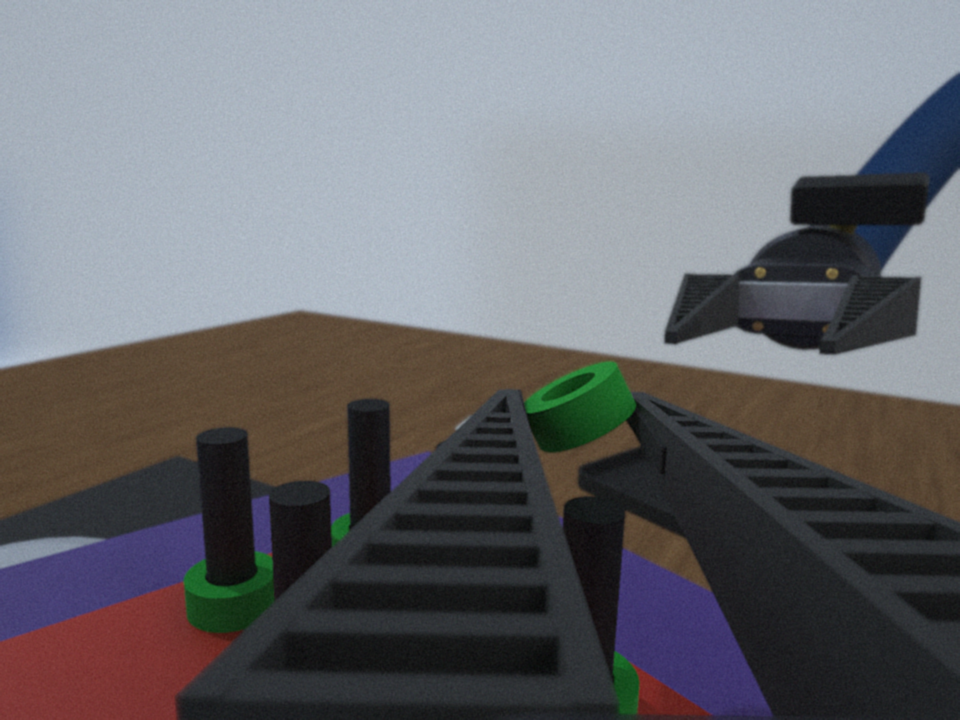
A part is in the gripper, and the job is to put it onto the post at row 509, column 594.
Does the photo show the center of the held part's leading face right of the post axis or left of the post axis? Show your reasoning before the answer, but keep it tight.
Leading end at (587, 426), post at (594, 509)
Gap along the axis ≈ 10.6 mm
Pushed straight on, it lands at (584, 471)
Its miss has a component of 12.1 px left
Scale that way ≈ 4.81 px/mm
Offset = 12.1 / 4.81 = 2.5 mm
So: left
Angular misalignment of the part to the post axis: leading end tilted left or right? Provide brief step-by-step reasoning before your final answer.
Leading end at (587, 426)
10 mm back along its center line: (567, 386)
If it were straight, that would be at (590, 382)
The difference has a component of 22.2 px left
At about 4.64 px/mm, that's 22.2 / 4.64 = 4.8 mm
Its top leans asin(4.8 / 10) = 29° that way, so its leading end points right
So: right
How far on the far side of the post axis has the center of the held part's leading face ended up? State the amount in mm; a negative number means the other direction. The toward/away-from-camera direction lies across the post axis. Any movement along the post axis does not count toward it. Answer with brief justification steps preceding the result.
Leading end at (587, 426), post at (594, 509)
Gap along the axis ≈ 10.6 mm
Pushed straight on, it lands at (584, 471)
Its miss has a component of 37.1 px farther from the camera
Scale that way ≈ 1.95 px/mm
Offset = 37.1 / 1.95 = 19.0 mm
So: 19.0
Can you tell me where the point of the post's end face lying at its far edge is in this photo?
(594, 496)
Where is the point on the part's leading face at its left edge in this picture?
(540, 446)
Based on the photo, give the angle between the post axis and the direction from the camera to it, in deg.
65
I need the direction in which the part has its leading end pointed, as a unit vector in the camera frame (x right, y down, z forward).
[0.45, 0.88, 0.14]
